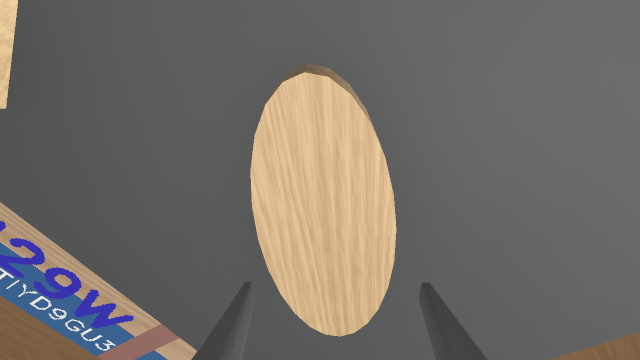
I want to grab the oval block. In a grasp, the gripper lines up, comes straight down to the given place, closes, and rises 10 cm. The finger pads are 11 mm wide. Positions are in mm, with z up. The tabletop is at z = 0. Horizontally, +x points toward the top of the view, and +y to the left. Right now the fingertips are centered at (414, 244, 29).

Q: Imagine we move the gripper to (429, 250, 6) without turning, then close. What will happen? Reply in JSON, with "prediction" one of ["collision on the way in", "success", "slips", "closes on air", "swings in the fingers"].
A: {"prediction": "success"}

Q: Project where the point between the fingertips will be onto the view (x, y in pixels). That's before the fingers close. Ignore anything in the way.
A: (322, 225)
